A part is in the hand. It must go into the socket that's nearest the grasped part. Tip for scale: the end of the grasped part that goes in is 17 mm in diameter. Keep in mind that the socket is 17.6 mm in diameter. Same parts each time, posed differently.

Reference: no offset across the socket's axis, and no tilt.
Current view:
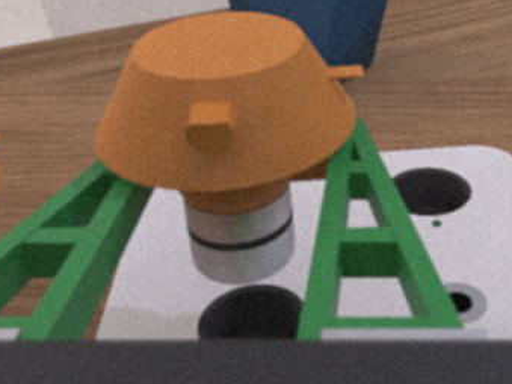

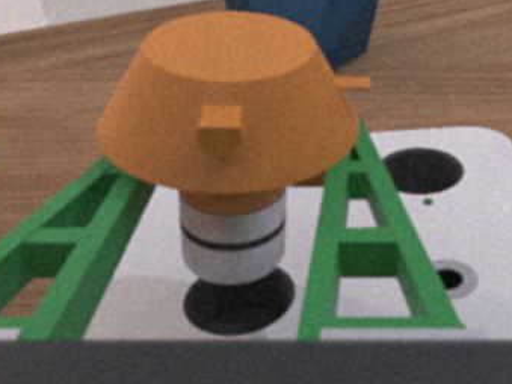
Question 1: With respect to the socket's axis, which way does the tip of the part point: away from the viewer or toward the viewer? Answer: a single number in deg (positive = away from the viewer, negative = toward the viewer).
+2
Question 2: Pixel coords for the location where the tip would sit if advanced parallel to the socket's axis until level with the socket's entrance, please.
(239, 296)

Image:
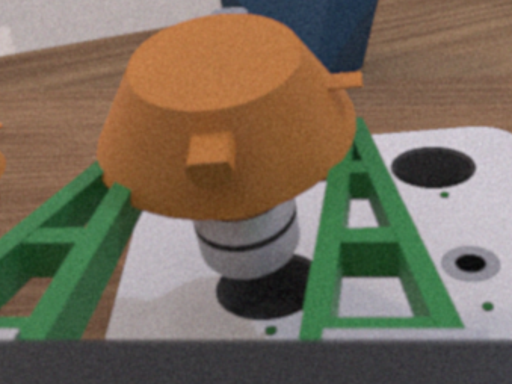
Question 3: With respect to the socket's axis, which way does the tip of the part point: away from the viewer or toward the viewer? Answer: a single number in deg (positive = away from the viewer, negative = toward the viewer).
+12
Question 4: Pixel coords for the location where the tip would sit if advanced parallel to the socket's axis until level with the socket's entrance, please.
(255, 286)

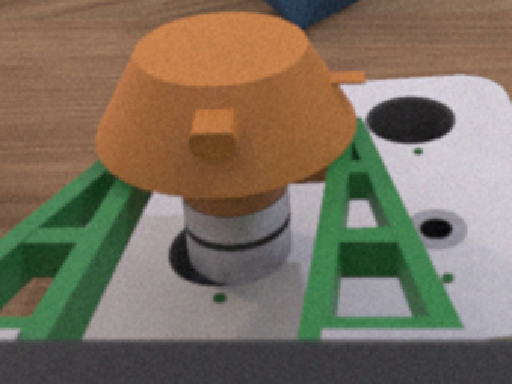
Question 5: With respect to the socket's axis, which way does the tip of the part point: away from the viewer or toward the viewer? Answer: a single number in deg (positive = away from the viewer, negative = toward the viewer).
-1
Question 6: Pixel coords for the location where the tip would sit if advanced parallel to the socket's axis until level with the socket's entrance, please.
(242, 252)
